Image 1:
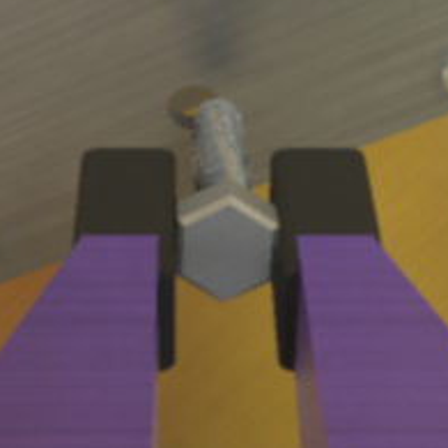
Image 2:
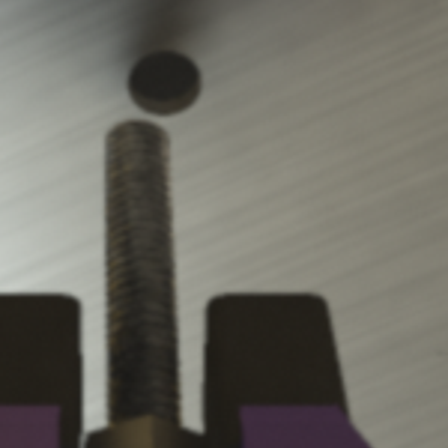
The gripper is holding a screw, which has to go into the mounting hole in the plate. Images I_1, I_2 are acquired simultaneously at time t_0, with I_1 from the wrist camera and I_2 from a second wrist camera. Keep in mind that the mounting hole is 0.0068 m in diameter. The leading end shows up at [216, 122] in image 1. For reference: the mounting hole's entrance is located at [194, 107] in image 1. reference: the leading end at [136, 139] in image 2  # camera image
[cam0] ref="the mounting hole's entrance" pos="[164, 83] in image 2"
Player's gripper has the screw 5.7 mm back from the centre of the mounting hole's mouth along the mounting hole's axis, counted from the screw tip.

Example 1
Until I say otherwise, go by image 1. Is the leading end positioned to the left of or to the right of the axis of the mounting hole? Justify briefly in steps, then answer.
Leading end at [216, 122], mounting hole at [194, 107]
Gap along the axis ≈ 5.7 mm
Pushed straight in, it lands at [216, 92]
Its miss has a component of 22.2 px to the right
Scale that way ≈ 8.09 px/mm
Offset = 22.2 / 8.09 = 2.7 mm
=> right

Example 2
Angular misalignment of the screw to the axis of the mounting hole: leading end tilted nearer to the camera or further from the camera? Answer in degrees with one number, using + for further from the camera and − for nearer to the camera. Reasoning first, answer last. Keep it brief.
Leading end at [216, 122]
30 mm back along its center line: [225, 226]
If it were straight, that would be at [219, 312]
The difference has a component of 73.5 px nearer to the camera
At about 7.61 px/mm, that's 73.5 / 7.61 = 9.7 mm
Its back end leans asin(9.7 / 30) = 19° that way, so its leading end points further from the camera
=> 19

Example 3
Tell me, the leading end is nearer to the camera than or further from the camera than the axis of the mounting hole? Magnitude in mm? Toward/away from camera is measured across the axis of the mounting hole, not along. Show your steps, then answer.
Image 1: leading end at [216, 122], mounting hole at [194, 107]
Image 2: leading end at [136, 139], mounting hole at [164, 83]
Let g be the gap along the axis, d the offset away from image 1's camera, and s the offset to the right in image 1
s ≈ 2.7 mm
In image 1 it looks 1.6 mm out along the axis: 0.61 g + 0.79 d - 0.01 s = 1.6
In image 2 it looks 4.6 mm out along the axis: 0.49 g - 0.87 d - 0.09 s = 4.6
Solving: g = 5.7 mm, d = -2.4 mm
=> 2.4 mm nearer
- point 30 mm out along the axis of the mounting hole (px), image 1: [192, 286]
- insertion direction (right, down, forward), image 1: [0.01, -0.48, 0.88]
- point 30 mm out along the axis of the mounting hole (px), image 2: [186, 278]
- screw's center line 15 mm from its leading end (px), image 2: [140, 279]
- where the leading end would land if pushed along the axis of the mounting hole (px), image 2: [134, 106]

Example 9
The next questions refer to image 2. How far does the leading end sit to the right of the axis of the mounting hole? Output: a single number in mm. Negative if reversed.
-2.9

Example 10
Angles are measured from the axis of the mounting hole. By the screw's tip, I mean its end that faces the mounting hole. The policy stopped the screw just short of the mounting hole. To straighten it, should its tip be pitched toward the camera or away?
Its tip should be pitched away from the camera.

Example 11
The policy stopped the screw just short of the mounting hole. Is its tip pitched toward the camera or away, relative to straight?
Its tip is pitched toward the camera.

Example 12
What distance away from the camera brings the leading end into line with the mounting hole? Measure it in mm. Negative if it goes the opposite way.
-2.1

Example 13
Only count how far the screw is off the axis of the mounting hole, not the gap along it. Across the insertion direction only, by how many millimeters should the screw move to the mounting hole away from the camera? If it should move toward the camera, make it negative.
-2.1 mm
